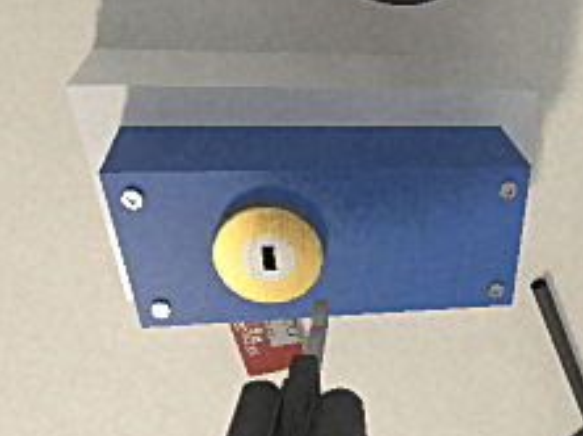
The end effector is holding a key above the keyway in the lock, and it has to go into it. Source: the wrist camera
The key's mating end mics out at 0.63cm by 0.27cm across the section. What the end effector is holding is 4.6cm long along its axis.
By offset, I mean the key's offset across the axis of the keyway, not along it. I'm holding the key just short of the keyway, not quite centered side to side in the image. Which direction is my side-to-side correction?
Leftward.
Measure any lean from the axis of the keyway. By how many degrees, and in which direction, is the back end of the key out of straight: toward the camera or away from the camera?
6°, away from the camera
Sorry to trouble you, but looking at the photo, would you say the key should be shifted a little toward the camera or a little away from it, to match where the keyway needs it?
toward
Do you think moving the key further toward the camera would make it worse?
No
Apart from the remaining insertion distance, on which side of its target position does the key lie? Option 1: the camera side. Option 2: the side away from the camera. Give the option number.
2
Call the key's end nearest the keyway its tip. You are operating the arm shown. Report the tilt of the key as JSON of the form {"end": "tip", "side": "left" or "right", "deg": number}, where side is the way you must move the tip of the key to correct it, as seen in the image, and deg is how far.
{"end": "tip", "side": "left", "deg": 10}
